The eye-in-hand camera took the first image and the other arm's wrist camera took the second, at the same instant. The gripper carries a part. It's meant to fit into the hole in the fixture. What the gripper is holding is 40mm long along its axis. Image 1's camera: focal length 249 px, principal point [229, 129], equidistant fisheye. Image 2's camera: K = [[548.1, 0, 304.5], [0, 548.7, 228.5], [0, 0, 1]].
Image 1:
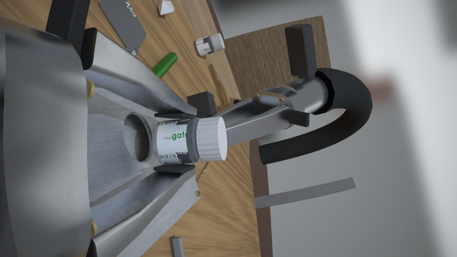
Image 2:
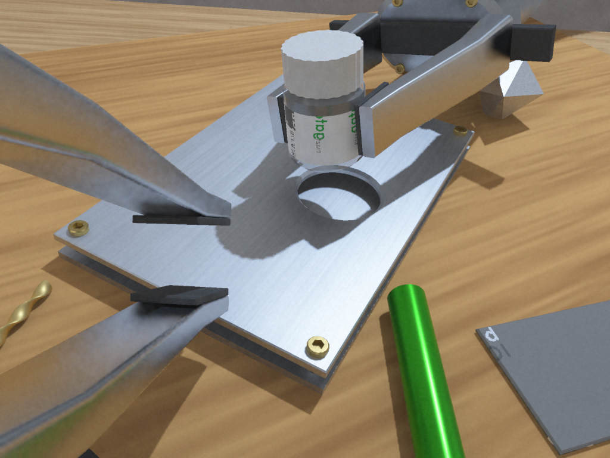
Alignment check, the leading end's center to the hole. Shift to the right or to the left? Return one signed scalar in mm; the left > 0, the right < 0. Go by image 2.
-7
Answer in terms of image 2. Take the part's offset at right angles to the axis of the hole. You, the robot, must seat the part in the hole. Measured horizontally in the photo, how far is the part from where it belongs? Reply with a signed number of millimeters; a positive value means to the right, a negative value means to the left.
-7 mm
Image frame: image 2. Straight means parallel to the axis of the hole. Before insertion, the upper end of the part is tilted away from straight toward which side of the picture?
Left
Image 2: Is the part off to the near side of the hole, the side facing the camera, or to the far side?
far
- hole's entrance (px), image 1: [139, 137]
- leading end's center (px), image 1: [160, 142]
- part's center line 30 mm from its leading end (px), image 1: [206, 139]
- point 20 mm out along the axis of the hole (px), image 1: [165, 130]
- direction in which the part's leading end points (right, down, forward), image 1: [-0.98, 0.08, 0.17]
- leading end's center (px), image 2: [327, 154]
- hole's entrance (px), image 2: [339, 190]
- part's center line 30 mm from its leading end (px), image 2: [323, 74]
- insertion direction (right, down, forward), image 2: [-0.09, 0.75, 0.65]
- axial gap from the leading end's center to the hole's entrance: 14 mm
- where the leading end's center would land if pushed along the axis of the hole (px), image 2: [322, 185]
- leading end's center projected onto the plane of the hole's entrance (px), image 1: [142, 147]
